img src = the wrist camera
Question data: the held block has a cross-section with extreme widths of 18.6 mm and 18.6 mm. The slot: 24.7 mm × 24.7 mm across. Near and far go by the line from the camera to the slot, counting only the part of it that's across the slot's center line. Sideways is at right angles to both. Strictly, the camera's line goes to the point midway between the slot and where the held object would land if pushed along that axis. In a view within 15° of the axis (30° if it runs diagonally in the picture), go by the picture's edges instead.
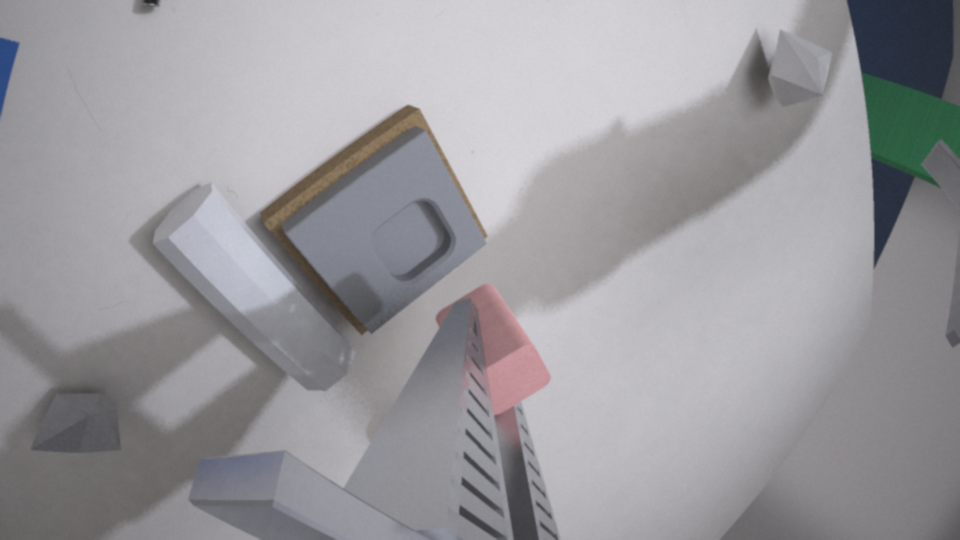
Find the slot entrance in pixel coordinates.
(414, 243)

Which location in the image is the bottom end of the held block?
(474, 318)

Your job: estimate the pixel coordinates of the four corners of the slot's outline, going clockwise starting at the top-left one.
(366, 240), (427, 194), (458, 246), (403, 289)

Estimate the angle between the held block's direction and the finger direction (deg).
23°

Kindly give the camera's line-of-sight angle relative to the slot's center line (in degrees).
34°

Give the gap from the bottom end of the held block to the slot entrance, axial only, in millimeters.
39.8 mm

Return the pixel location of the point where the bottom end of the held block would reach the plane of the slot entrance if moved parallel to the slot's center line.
(417, 259)

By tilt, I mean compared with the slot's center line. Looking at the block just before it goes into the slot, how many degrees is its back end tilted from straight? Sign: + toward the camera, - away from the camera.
+2°

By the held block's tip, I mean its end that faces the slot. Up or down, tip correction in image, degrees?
Down 10°

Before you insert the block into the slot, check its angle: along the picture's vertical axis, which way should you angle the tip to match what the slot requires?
Down

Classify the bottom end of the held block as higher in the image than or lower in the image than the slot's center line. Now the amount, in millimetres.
Lower, 3.2 mm

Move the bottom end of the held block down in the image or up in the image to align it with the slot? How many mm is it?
Up, 3.2 mm

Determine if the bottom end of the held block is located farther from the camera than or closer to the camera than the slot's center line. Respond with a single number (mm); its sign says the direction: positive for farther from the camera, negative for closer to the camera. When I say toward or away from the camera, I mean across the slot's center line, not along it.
5.4

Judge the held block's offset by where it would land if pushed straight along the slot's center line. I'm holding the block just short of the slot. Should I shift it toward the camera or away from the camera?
I should shift it toward the camera.
